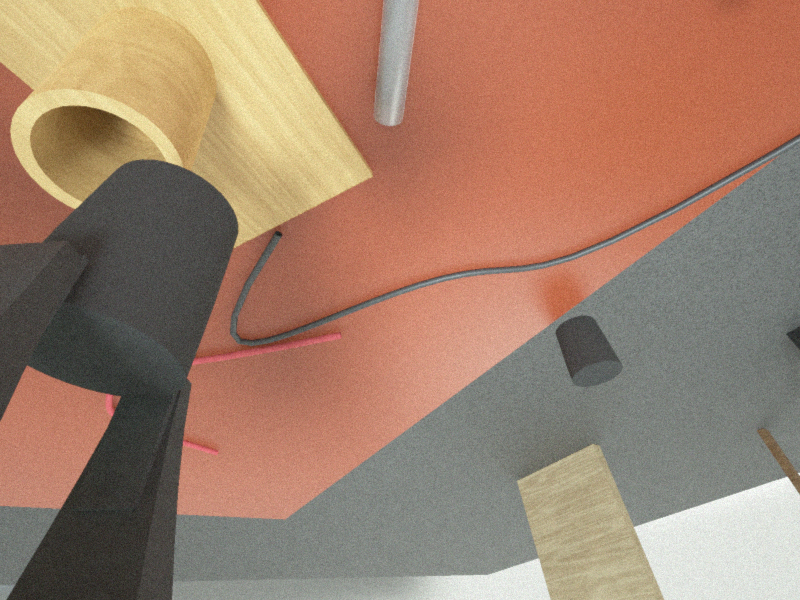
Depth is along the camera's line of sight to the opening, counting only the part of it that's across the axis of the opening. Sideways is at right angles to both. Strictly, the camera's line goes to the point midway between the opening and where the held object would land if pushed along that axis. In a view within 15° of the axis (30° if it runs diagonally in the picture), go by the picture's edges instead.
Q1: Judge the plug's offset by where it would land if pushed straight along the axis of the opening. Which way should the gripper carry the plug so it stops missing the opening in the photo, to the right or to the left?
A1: It should carry it to the left.
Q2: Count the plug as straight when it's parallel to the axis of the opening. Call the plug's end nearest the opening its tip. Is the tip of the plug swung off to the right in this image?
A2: Yes.
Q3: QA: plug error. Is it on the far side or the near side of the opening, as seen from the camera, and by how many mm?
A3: Near side, 14.9 mm
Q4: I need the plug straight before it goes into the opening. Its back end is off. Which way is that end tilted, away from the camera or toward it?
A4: Away from the camera.
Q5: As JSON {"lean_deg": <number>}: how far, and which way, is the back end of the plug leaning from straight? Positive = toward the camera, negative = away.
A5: {"lean_deg": -9}
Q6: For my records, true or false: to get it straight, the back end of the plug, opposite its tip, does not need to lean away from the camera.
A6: True
